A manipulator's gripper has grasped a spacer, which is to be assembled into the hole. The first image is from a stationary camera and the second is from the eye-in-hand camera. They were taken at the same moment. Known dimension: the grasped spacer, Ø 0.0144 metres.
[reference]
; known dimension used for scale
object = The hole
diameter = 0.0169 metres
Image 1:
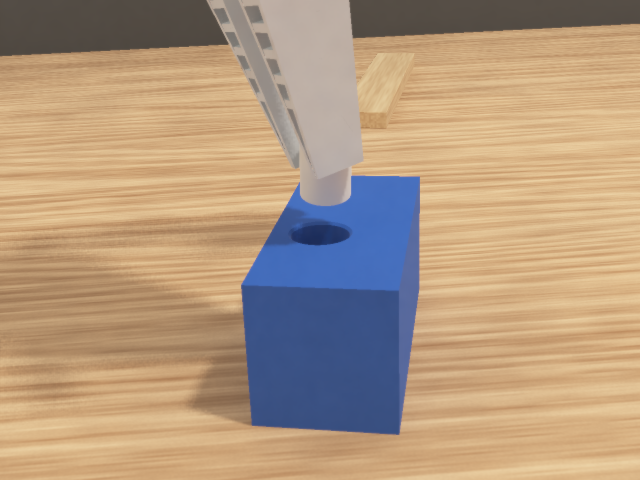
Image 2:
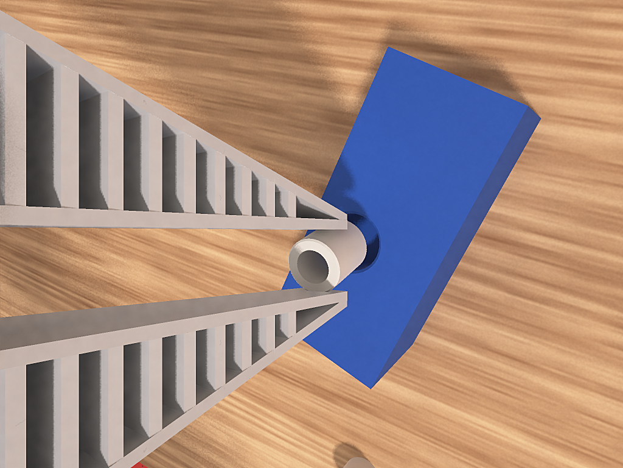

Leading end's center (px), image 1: x=325, y=193
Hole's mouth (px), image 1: x=320, y=232
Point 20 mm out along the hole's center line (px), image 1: x=317, y=165
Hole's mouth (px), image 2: x=351, y=242
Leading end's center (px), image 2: x=342, y=244
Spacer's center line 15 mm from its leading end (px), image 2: x=315, y=264
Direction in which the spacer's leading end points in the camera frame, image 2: [0.48, -0.31, 0.82]
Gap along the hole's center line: 0.011 m
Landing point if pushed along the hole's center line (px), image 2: x=358, y=239
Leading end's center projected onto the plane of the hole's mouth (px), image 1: x=326, y=230

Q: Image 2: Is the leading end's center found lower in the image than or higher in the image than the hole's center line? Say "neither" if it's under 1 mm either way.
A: neither

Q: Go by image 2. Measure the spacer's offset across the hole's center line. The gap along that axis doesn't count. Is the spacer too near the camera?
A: Yes

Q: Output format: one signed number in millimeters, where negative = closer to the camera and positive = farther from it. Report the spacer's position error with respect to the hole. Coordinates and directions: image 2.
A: -3

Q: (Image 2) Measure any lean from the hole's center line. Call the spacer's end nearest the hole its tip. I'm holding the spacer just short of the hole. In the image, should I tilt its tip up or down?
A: Down

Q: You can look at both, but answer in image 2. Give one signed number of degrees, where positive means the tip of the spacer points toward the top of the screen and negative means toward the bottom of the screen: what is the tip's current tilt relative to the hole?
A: 10

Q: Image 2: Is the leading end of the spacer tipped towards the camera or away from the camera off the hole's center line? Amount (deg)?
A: Towards, 5°

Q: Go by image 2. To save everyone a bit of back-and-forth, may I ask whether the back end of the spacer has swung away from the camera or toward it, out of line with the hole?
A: Away
